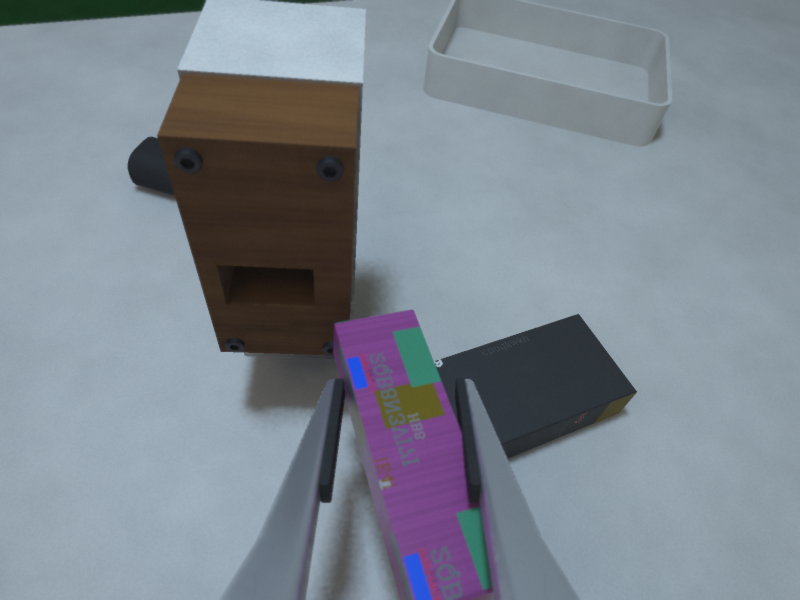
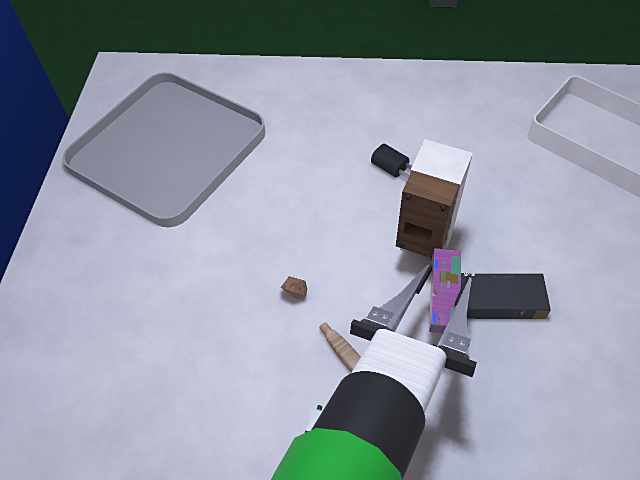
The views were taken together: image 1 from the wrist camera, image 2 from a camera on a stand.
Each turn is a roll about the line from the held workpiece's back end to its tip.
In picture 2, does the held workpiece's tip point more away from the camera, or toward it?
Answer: away
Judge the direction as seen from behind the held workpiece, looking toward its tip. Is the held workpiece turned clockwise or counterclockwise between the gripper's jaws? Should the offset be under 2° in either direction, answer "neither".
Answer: clockwise
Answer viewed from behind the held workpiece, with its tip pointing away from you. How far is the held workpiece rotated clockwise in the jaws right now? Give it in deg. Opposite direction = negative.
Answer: +7
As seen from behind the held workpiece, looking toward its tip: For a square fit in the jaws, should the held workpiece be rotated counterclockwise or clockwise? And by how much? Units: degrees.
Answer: 7° counterclockwise
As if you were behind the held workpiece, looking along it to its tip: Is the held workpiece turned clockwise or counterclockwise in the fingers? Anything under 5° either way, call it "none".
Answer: clockwise
